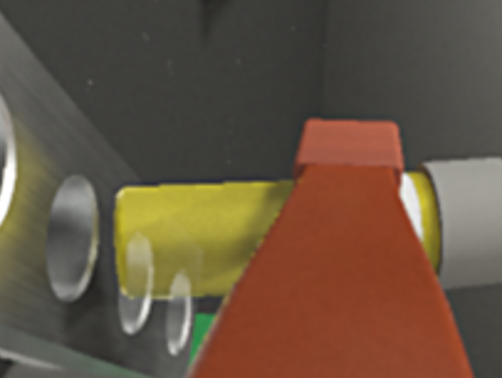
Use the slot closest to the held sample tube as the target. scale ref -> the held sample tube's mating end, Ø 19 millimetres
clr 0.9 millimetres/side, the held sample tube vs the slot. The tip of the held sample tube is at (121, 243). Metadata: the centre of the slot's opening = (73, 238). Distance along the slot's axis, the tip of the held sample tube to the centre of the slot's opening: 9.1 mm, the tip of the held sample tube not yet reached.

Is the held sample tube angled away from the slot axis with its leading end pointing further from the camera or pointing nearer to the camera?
Nearer
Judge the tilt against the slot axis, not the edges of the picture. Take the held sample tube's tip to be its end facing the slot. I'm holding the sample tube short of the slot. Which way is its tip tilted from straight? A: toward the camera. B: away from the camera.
A
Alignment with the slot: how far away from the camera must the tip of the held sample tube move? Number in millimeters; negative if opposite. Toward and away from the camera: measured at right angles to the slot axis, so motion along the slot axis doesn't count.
0
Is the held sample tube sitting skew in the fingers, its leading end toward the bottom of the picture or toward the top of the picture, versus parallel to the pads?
Down
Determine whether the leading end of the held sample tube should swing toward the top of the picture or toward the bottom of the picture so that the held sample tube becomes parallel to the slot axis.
Up
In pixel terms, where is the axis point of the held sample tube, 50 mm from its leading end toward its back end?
(408, 228)
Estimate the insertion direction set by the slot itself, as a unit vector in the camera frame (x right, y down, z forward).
[-0.99, -0.03, 0.13]
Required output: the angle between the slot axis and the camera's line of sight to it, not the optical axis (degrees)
66°
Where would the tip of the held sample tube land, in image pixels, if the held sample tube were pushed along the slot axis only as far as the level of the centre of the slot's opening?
(73, 238)
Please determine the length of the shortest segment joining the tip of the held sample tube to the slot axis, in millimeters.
0 mm
